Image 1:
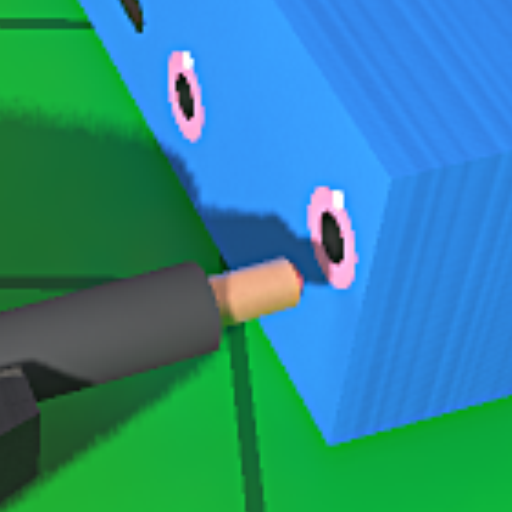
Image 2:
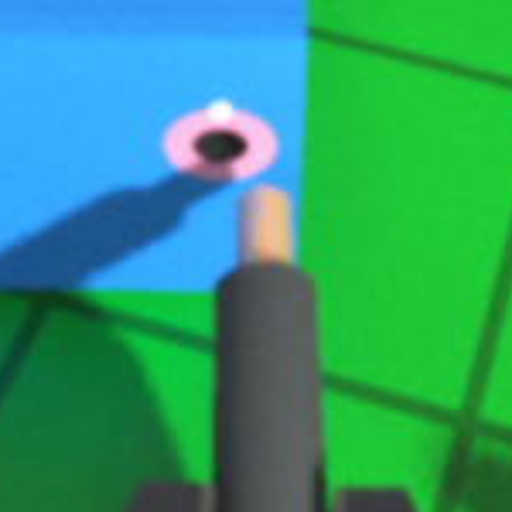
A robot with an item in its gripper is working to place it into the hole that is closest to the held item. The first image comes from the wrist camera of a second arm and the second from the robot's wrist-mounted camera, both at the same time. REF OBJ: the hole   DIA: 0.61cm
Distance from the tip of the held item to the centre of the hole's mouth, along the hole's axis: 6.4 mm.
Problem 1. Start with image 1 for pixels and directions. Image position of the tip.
(294, 280)

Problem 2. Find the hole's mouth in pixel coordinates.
(332, 238)

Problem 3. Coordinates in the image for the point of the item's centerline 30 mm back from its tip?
(33, 353)

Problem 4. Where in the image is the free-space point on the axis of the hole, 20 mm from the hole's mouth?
(162, 279)

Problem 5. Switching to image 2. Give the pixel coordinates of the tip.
(262, 197)

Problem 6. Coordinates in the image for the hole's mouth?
(220, 145)

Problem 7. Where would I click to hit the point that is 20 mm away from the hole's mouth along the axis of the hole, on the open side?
(214, 312)

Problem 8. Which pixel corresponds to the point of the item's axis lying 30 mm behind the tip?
(269, 478)

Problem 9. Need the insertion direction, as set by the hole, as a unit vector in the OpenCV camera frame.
[-0.03, -0.72, 0.70]

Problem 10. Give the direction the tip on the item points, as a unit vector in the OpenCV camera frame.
[-0.06, -0.72, 0.70]

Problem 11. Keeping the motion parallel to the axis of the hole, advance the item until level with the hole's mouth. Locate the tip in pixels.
(262, 147)

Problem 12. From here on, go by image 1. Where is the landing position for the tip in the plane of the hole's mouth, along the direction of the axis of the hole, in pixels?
(349, 266)

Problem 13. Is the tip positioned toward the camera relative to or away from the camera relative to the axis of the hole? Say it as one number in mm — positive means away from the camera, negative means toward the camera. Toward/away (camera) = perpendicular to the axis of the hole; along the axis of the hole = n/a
-2.7

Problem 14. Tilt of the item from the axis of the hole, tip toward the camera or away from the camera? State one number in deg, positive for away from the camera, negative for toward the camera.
1

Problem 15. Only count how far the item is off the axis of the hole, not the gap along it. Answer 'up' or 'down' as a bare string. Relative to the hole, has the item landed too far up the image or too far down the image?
down

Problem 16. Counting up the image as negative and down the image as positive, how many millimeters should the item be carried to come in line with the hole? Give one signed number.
-3.5 mm

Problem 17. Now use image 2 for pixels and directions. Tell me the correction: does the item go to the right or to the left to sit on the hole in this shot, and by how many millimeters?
To the left, 4.4 millimeters
